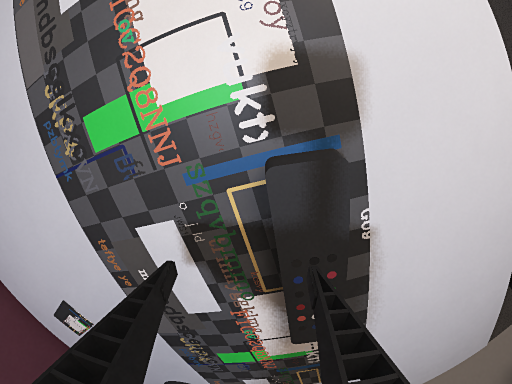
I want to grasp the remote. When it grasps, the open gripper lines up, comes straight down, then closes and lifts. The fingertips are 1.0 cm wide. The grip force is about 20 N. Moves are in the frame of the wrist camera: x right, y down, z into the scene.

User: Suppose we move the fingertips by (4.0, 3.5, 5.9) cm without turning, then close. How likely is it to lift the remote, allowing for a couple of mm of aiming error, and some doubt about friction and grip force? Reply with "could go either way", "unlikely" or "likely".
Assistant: unlikely
